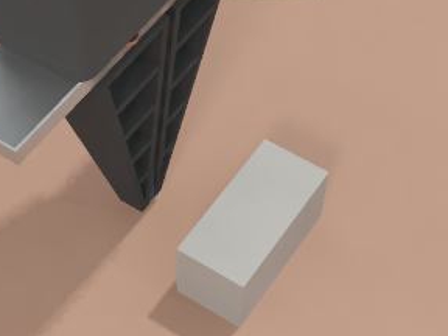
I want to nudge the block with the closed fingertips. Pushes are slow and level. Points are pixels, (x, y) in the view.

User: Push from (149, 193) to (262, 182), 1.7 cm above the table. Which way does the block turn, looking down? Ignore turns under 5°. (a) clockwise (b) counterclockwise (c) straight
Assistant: a

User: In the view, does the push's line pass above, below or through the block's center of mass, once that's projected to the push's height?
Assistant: Above it

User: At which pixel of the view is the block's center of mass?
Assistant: (252, 231)
